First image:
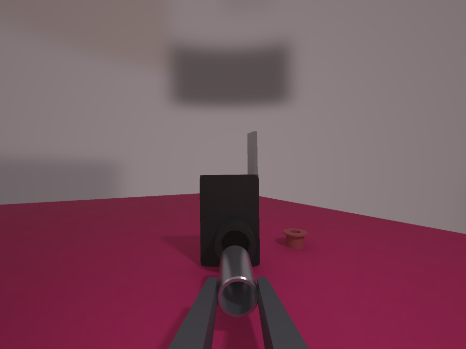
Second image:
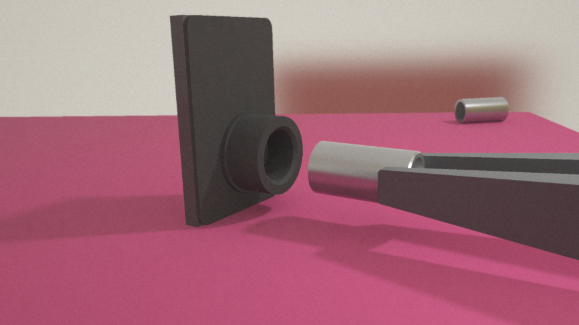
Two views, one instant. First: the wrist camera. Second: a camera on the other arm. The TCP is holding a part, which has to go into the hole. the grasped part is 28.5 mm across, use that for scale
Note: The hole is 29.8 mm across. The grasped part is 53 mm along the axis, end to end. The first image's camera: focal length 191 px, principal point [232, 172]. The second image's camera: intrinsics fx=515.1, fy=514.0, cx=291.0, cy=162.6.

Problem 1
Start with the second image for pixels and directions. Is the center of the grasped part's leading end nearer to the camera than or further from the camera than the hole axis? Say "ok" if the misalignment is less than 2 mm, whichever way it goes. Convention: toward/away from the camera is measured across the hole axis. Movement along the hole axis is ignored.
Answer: ok
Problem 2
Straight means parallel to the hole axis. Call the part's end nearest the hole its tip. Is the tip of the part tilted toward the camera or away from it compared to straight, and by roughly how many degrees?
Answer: Toward the camera, 3°
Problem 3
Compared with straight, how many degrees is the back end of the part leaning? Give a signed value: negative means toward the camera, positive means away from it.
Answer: +3°
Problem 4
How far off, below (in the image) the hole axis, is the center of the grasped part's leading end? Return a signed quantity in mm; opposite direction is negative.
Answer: 3.7
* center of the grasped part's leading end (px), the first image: [234, 260]
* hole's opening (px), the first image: [235, 245]
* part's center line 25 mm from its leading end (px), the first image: [236, 274]
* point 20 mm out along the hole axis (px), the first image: [235, 253]
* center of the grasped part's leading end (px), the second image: [320, 167]
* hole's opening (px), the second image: [281, 155]
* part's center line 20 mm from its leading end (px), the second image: [354, 171]
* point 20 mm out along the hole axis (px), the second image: [311, 159]
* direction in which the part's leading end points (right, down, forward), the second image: [-0.86, -0.12, 0.50]
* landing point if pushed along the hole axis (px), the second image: [281, 162]
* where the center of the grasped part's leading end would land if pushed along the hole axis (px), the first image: [235, 249]
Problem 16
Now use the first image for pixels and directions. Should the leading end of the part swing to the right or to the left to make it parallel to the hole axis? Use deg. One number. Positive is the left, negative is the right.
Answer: -3
